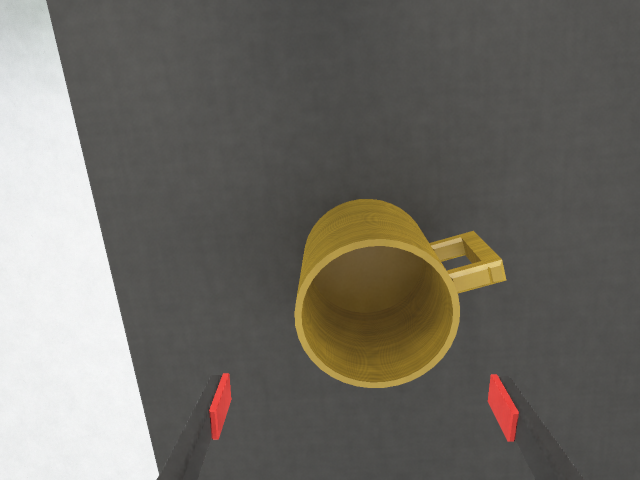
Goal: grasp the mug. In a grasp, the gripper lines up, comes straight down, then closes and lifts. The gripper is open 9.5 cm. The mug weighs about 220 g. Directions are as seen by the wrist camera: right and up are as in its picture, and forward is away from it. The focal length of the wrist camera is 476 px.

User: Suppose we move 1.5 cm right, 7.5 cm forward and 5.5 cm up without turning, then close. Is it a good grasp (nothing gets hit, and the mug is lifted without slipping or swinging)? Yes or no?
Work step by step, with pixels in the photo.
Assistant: Open fingertips: (285, 238) and (465, 238)
Their height above the table: 6.1 cm
Way in: clear.
The fingers overlap it by 2.4 cm from their tips.
They meet a corner or a slope.
That's too steep for friction to hold.
Answer: No

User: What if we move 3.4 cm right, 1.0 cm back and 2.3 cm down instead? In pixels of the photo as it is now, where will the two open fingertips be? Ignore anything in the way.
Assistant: (321, 460) and (597, 462)

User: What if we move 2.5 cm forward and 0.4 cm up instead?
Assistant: (241, 358) and (467, 359)
